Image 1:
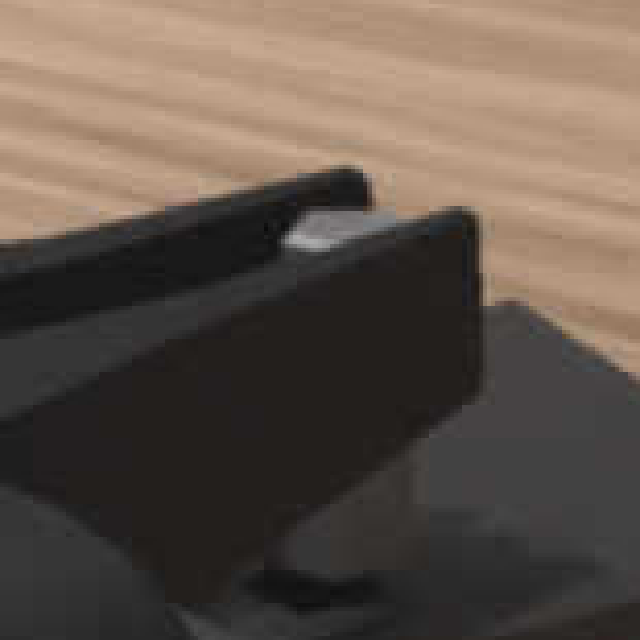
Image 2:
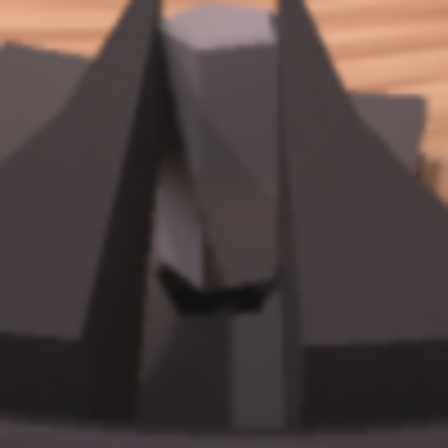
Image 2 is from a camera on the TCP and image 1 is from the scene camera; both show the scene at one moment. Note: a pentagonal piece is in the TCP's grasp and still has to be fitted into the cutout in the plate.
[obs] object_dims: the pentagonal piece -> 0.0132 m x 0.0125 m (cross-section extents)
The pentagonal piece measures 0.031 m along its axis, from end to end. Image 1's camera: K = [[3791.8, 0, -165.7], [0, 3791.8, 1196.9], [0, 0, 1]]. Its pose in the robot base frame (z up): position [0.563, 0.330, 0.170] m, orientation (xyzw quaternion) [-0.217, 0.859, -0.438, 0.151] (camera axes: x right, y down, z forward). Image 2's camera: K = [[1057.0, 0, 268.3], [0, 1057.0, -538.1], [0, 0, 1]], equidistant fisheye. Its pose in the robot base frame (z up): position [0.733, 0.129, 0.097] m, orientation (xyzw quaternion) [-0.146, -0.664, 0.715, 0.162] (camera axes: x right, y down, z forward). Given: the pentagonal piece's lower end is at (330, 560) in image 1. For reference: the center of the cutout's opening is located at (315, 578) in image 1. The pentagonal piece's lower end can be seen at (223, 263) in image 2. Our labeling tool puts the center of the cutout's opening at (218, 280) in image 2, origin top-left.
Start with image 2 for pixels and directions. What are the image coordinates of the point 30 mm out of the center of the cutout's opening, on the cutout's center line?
(215, 59)
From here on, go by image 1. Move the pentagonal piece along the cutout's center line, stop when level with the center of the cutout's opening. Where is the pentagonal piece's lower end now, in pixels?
(330, 576)
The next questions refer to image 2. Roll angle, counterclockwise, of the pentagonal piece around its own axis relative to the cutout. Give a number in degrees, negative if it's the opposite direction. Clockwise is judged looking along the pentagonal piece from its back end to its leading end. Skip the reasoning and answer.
14
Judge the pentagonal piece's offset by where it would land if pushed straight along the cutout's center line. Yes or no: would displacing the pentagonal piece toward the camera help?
Yes
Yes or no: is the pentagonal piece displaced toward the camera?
No
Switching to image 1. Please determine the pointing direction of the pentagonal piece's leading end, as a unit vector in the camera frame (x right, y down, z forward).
[0.00, 0.85, 0.53]
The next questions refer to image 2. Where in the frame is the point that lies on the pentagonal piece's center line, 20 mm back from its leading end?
(222, 113)
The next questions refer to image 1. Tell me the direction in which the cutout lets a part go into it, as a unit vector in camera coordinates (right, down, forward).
[0.07, 0.82, 0.57]
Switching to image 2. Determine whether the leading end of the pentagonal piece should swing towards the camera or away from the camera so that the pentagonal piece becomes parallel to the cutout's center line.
away
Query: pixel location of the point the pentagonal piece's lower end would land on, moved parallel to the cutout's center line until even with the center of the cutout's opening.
(223, 274)
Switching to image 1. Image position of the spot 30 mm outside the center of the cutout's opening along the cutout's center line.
(317, 265)
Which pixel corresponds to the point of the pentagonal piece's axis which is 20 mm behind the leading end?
(347, 349)
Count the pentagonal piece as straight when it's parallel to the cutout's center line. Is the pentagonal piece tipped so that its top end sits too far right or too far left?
right
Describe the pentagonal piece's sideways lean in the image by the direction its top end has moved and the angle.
Right, 4°
